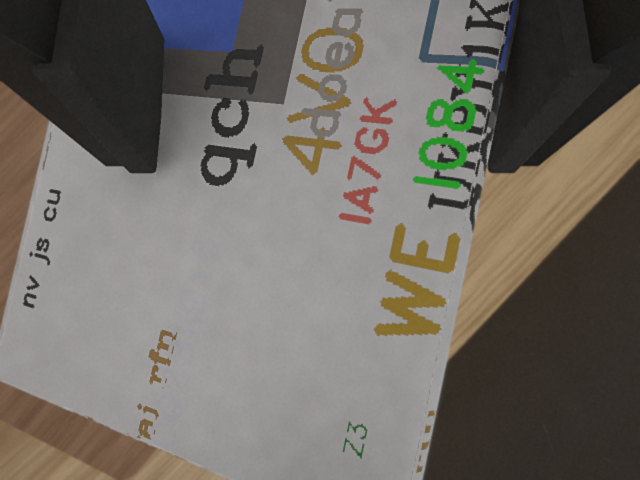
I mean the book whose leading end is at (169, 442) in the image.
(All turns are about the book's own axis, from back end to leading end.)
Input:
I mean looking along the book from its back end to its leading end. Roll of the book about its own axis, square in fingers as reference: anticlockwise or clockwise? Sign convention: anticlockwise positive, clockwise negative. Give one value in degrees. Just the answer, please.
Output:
-21
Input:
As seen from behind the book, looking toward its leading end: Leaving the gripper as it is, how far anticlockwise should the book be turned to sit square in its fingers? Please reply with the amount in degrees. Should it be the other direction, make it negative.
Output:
21
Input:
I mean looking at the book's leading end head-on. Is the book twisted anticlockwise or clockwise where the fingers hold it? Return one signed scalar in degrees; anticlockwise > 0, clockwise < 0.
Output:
21
